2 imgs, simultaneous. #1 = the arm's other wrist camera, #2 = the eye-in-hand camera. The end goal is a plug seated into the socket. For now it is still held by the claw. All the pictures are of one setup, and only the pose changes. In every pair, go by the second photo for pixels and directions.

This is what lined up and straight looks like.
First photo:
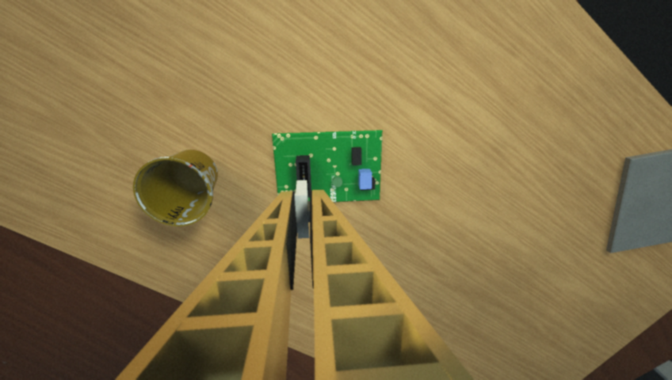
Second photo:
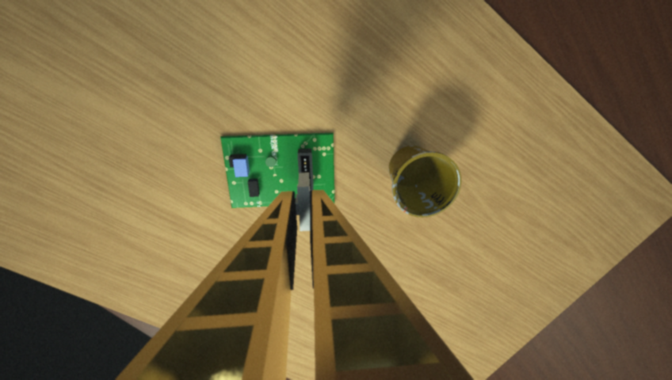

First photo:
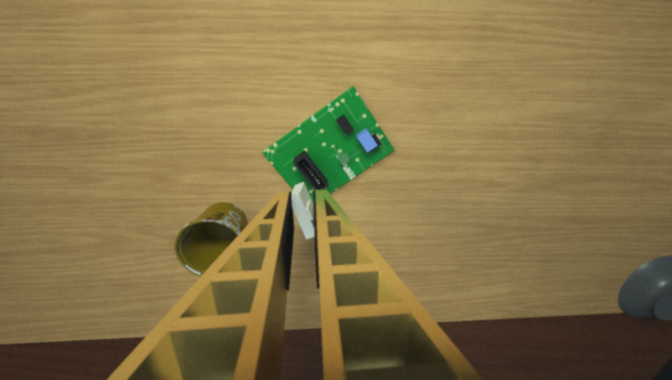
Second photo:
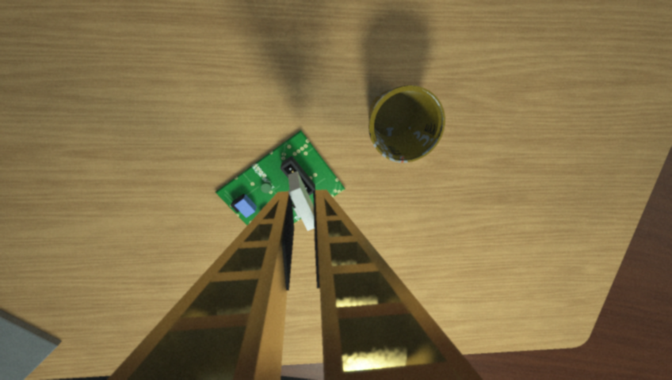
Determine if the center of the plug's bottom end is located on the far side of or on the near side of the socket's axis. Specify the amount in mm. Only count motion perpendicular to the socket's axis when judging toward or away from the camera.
4.7 mm to the near side
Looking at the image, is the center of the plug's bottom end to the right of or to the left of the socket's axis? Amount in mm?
1.6 mm right
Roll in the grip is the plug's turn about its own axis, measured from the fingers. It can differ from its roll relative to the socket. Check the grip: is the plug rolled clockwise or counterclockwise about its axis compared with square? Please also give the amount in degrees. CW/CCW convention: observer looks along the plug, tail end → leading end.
19° counterclockwise

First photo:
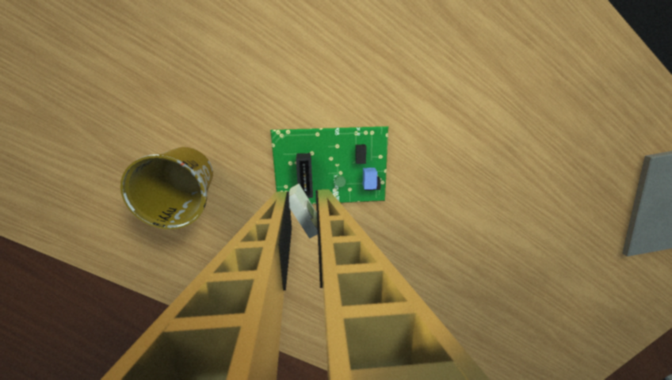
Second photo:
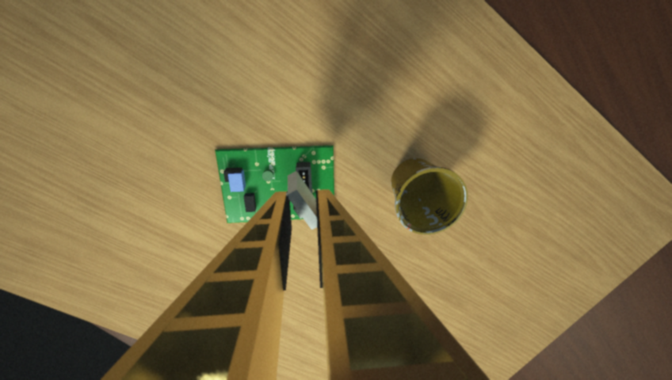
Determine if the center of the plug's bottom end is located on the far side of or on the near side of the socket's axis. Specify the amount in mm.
6.1 mm to the near side
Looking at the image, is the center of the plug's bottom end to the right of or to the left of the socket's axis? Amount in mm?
0.7 mm left
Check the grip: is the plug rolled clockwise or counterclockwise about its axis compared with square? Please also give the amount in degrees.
28° counterclockwise

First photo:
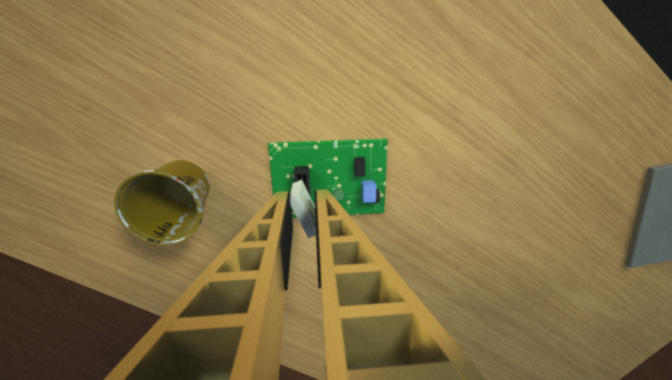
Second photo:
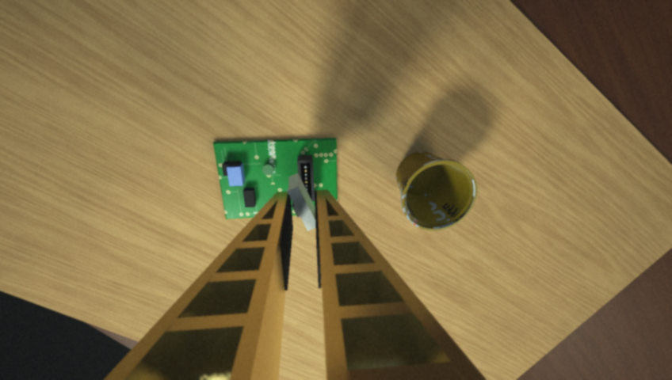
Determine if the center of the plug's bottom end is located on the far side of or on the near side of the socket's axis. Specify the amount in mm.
1.3 mm to the far side
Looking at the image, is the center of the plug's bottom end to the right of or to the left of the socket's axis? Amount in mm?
1.7 mm left
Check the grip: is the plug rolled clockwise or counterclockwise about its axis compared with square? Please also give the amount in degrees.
21° counterclockwise
